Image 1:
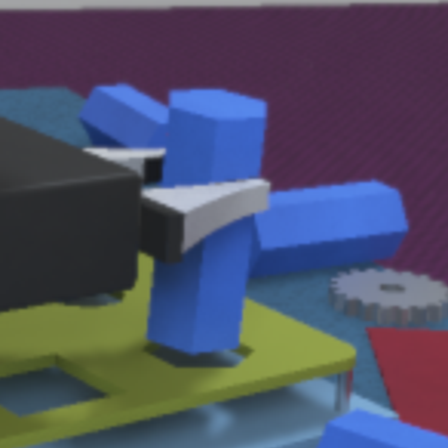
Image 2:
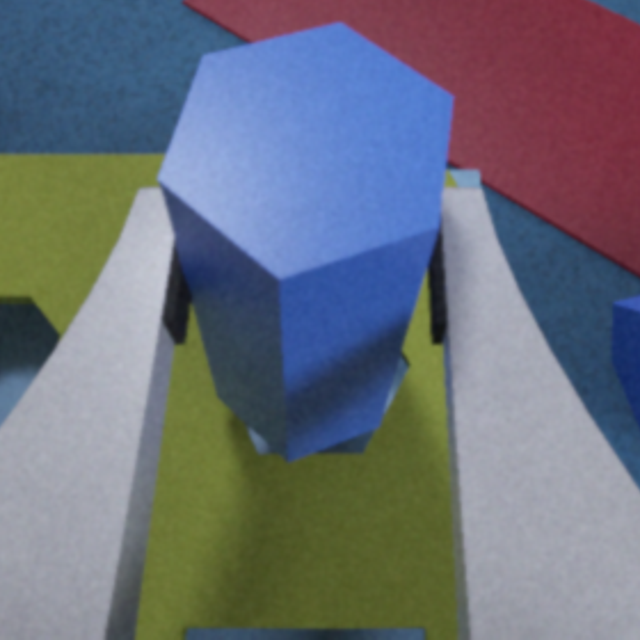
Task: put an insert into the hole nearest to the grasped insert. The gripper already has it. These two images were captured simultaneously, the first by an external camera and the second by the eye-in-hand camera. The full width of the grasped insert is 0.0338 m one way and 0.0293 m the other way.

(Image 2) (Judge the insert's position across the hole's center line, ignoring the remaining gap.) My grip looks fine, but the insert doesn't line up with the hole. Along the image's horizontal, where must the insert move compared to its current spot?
To the right of it.
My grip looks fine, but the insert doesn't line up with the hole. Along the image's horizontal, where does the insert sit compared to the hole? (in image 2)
To the left of it.
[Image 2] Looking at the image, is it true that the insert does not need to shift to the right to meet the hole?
No
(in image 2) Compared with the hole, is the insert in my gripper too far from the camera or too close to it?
It's too close to the camera.
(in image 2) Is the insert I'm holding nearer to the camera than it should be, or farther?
It's nearer than it should be.
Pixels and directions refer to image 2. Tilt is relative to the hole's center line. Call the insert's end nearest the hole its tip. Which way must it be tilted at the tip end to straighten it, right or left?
right
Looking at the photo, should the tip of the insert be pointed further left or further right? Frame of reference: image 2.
It should be pointed further right.
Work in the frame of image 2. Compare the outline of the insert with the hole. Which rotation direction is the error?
Counterclockwise
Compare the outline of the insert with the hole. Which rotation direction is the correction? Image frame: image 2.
Clockwise
